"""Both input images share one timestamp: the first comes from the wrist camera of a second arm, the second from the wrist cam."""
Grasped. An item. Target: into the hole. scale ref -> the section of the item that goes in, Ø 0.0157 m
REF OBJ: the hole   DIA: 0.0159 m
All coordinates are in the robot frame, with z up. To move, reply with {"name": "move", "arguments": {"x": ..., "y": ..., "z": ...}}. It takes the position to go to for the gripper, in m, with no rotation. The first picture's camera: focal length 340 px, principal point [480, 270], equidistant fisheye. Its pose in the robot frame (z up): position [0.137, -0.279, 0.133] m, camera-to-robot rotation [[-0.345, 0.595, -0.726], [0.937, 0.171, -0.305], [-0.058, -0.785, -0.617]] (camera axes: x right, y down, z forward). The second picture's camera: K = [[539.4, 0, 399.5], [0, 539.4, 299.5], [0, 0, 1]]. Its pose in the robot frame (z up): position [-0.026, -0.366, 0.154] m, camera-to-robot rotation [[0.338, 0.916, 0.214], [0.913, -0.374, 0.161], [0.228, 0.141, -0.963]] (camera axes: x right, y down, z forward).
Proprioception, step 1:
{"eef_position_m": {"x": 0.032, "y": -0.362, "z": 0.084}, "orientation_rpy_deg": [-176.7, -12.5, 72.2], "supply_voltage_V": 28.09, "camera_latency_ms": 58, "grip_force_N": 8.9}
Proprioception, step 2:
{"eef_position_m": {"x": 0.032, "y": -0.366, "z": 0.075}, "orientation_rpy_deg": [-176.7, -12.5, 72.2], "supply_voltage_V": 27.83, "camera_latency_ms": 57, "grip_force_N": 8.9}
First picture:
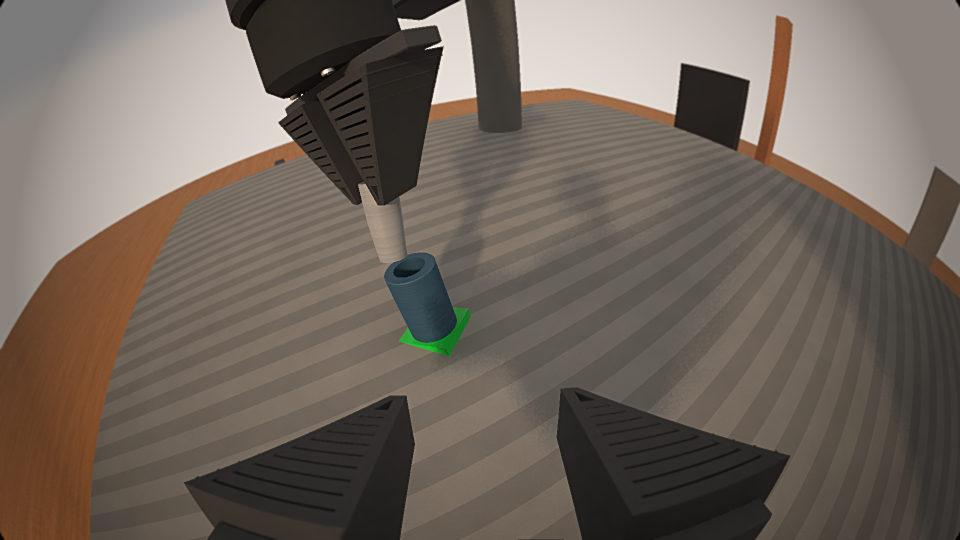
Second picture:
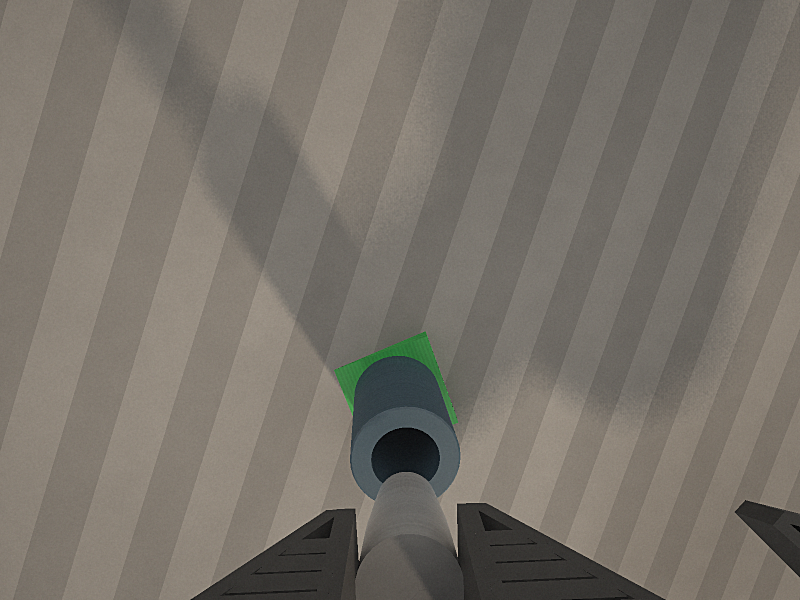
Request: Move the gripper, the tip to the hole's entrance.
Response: {"name": "move", "arguments": {"x": 0.027, "y": -0.362, "z": 0.067}}
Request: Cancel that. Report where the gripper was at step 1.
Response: {"x": 0.032, "y": -0.362, "z": 0.084}
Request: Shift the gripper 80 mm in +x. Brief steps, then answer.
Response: Now at {"x": 0.032, "y": -0.366, "z": 0.075}
Move by {"x": 0.080, "y": 0.000, "z": 0.000}
x: 0.032 + 0.080 = 0.112
y: -0.366 + 0.000 = -0.366
z: 0.075 + 0.000 = 0.075
=> {"name": "move", "arguments": {"x": 0.112, "y": -0.366, "z": 0.075}}
